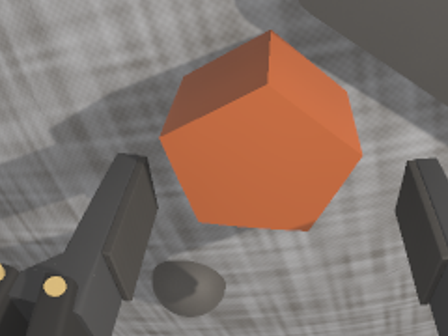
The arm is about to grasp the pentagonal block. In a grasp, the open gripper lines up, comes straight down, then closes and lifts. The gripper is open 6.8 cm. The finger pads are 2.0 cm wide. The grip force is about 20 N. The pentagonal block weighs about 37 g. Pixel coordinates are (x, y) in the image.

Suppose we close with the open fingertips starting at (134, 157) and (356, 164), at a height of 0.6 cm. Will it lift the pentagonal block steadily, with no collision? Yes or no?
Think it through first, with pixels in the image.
Way in: clear.
The fingers overlap it by 2.3 cm from their tips.
Width at the pads: 3.6 cm
Once gripped, the pads press on it about 20° from head-on.
Weight: about 37 g
Center of mass: (261, 136), 1.6 cm horizontally from the middle of where it's gripped
The pads can hold that.
Answer: Yes
